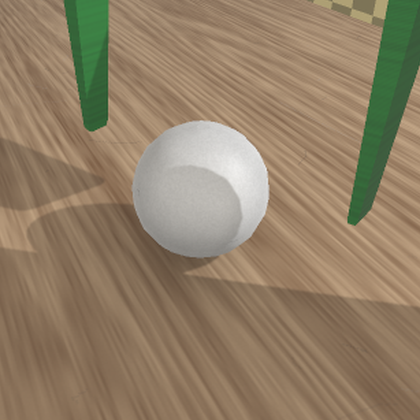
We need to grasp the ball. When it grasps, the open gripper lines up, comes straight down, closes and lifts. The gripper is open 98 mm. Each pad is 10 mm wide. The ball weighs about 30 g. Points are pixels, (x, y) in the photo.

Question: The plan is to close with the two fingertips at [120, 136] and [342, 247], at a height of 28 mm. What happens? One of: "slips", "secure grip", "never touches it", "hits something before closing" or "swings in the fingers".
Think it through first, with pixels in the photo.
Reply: Way in: clear.
The fingers overlap it by 18 mm from their tips.
Width at the pads: 44 mm
Once gripped, the pads press on it about 10° from head-on.
Weight: about 30 g
Center of mass: [200, 190], 1 mm horizontally from the middle of where it's gripped
The pads can hold that.
Answer: secure grip
